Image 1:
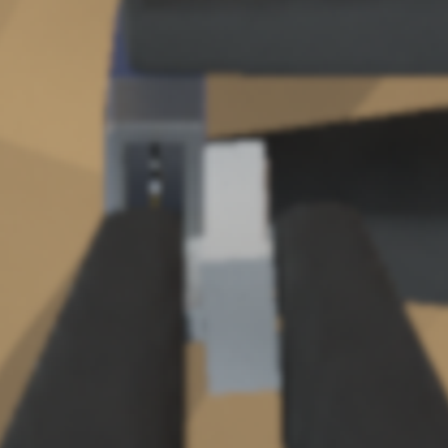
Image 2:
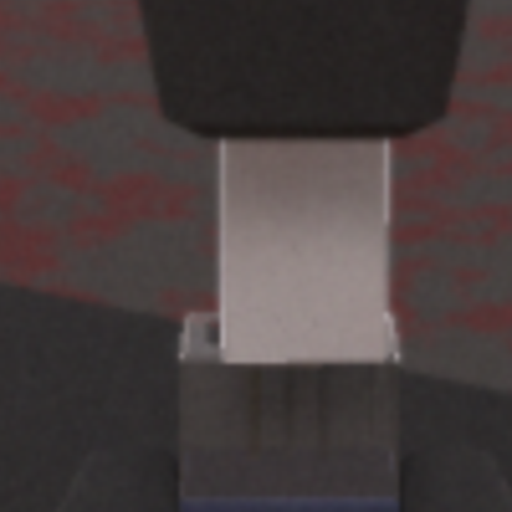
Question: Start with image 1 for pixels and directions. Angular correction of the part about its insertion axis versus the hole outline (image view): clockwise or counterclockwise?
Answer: clockwise

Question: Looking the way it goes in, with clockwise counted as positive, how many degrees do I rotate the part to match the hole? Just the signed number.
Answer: +4

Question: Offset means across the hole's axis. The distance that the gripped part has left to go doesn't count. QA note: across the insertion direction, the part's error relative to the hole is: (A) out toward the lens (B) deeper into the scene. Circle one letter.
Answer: A

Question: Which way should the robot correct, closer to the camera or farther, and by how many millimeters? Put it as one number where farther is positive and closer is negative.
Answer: +0.9 mm

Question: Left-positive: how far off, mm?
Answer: -6.5 mm

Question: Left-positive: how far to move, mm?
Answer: 6.5 mm

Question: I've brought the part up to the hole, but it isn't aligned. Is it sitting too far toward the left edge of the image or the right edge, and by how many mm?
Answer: The right edge, 6.5 mm
